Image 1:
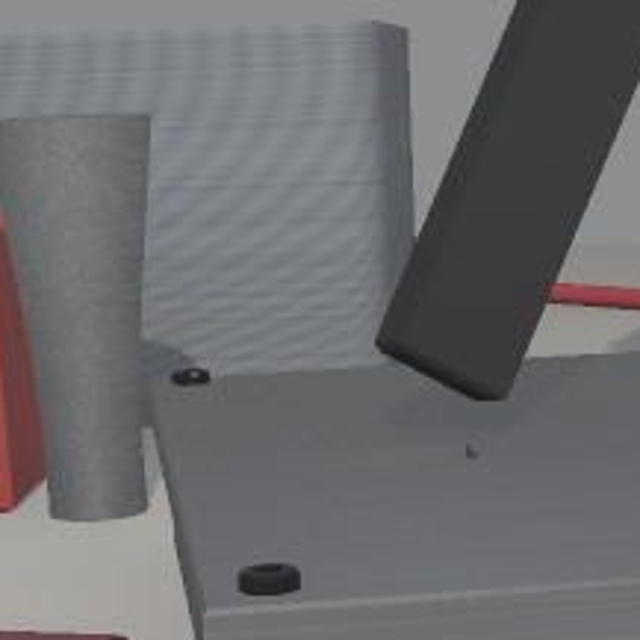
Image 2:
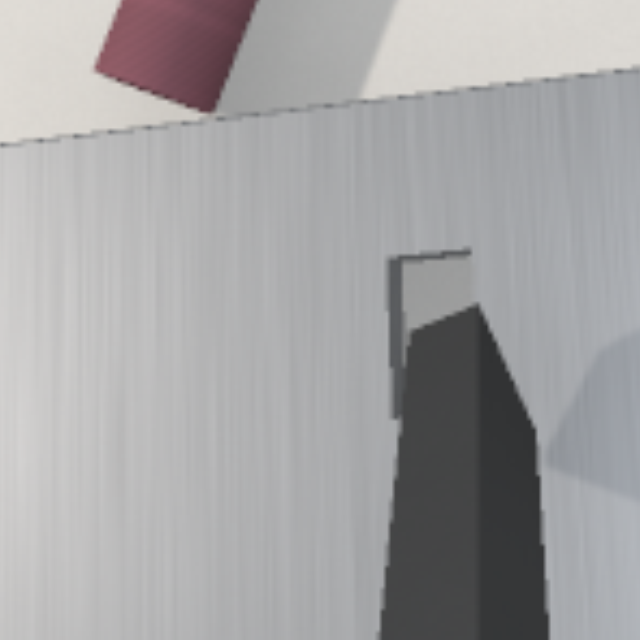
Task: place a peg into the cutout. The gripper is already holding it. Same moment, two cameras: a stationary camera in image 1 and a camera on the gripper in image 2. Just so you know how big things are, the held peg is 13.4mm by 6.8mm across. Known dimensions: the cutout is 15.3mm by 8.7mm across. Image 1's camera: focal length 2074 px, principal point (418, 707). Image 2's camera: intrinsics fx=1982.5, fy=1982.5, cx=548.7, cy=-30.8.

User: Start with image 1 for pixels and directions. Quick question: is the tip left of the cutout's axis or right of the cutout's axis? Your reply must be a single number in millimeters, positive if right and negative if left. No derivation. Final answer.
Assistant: 4
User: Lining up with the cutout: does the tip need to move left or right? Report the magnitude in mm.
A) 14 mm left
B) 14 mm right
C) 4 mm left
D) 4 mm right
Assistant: C
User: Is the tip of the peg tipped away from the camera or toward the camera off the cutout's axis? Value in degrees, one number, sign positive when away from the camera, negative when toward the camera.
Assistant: -19
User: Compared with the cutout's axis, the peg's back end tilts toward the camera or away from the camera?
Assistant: away
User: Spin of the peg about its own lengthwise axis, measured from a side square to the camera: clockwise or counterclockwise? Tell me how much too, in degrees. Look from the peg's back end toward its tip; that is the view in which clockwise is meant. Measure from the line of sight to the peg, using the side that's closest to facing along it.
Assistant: counterclockwise, 25 degrees
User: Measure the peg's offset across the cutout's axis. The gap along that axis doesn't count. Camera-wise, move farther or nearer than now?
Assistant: Nearer
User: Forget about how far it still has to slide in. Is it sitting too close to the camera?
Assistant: No
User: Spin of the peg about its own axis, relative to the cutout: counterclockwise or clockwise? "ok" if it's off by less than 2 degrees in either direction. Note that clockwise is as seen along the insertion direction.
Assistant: counterclockwise
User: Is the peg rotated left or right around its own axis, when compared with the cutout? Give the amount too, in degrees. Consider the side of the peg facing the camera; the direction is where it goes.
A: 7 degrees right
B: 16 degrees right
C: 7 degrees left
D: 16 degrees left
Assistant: B
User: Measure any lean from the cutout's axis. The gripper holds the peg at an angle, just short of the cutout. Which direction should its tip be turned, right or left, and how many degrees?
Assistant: Right, 25 degrees
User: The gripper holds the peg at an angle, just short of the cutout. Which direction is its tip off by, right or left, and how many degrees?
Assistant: Left, 25 degrees
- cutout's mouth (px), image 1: (399, 455)
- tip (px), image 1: (438, 376)
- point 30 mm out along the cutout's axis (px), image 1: (387, 150)
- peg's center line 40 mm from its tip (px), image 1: (585, 24)
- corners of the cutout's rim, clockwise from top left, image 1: (320, 452), (465, 443), (481, 457), (330, 467)
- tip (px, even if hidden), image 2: (473, 379)
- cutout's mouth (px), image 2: (432, 333)
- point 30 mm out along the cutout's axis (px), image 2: (316, 302)
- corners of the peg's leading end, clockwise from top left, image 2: (419, 332), (474, 310), (526, 425), (471, 447)
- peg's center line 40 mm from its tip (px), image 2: (470, 602)
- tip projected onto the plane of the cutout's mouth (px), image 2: (494, 383)
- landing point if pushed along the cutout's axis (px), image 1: (440, 442)
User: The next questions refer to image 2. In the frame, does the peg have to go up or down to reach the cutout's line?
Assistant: It has to go up in the frame.
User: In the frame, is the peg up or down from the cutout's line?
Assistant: It's down from the line in the frame.
